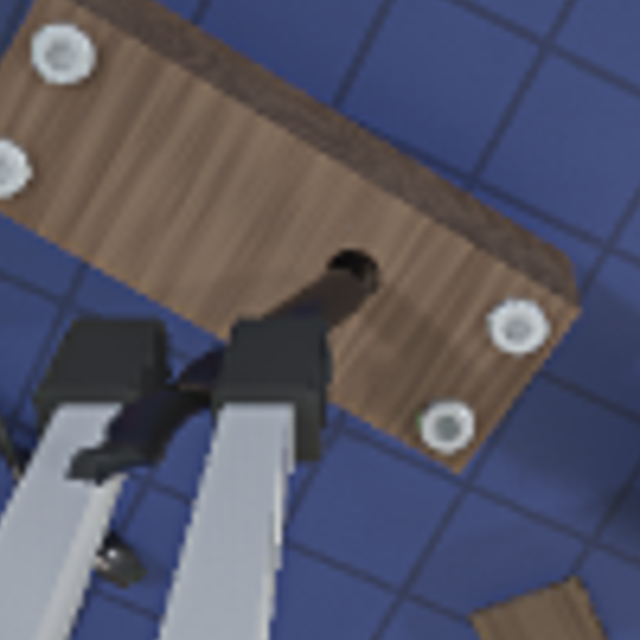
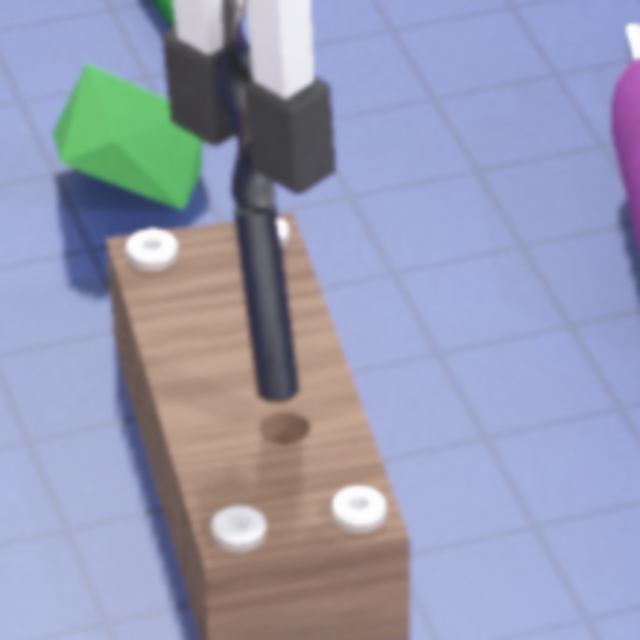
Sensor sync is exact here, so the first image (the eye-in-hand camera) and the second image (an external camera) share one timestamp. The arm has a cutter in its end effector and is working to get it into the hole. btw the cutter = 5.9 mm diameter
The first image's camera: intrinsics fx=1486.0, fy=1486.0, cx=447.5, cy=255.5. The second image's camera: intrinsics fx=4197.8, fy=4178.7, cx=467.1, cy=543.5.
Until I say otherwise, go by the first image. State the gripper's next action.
Tilt the cutter's rear end 17 degrees to the right and 5 degrees further from the camera, pivoting on its leading end. Move the cutter 0.9 mm to the right. Then push it straight in.
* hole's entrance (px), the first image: (352, 276)
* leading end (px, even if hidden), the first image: (342, 292)
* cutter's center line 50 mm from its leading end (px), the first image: (142, 436)
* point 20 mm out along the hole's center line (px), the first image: (340, 346)
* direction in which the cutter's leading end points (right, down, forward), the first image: [0.27, -0.22, 0.94]
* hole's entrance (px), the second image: (284, 427)
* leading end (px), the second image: (278, 396)
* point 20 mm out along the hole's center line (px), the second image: (280, 308)
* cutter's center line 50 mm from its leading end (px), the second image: (233, 35)
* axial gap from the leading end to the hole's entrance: 4.9 mm
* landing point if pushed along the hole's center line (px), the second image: (279, 424)
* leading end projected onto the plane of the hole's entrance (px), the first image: (344, 276)
